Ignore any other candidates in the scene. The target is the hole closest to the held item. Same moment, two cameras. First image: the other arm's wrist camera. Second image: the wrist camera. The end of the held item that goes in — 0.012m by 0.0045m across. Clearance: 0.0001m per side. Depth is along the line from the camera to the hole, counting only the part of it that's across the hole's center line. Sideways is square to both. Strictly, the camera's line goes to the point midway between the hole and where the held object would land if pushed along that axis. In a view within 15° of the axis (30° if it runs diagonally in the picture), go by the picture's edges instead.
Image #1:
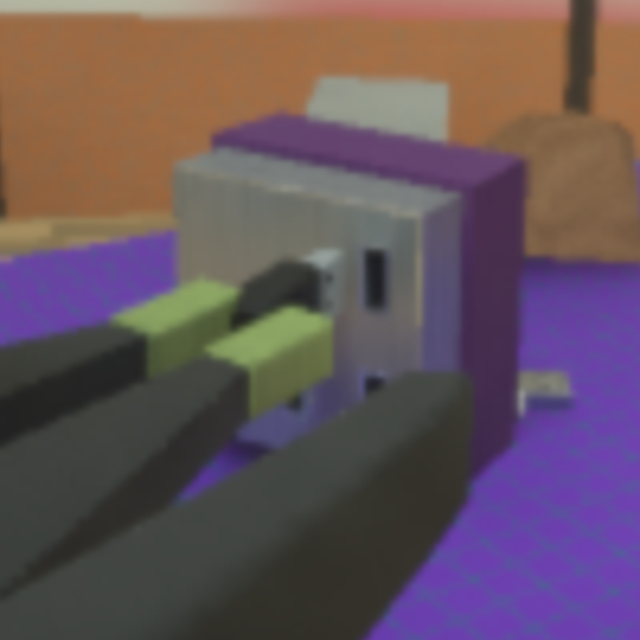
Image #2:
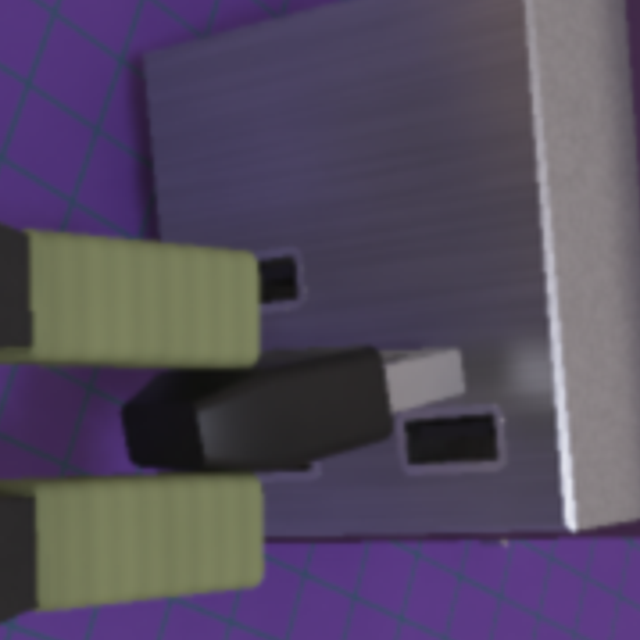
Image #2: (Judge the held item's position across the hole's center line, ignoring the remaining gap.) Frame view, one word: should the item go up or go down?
down
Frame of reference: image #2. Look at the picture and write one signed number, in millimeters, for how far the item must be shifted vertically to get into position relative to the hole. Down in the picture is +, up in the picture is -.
+7.0 mm
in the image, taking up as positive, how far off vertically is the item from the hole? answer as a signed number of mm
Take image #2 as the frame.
+7.0 mm
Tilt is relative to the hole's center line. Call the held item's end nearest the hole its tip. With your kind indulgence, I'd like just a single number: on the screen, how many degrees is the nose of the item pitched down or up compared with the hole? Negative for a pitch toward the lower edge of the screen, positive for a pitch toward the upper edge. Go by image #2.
+8°
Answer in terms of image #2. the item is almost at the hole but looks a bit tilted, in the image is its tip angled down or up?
its tip is angled up.
